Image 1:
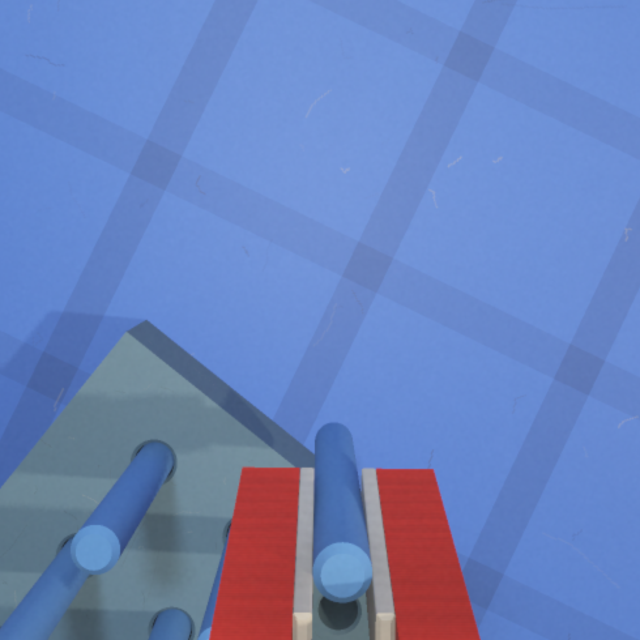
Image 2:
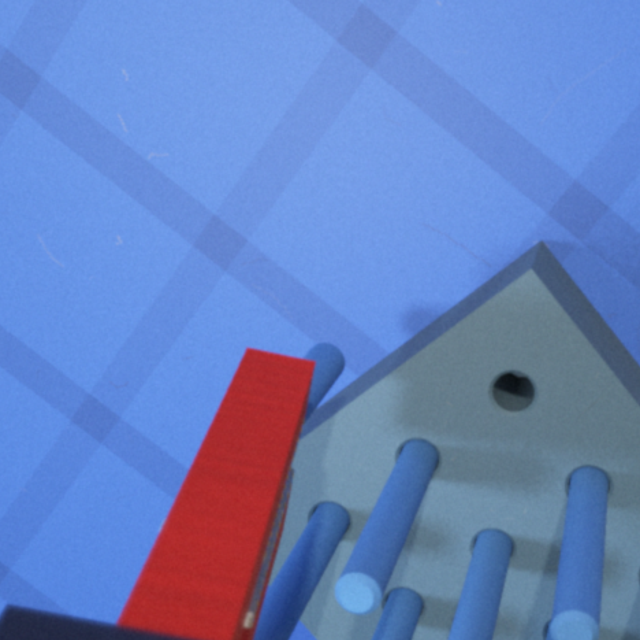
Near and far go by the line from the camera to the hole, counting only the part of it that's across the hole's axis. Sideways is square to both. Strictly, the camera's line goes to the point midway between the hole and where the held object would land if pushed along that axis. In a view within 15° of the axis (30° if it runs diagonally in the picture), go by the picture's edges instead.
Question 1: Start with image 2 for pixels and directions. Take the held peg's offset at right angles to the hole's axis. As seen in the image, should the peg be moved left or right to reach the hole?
Right

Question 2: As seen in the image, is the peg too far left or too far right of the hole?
Too far left
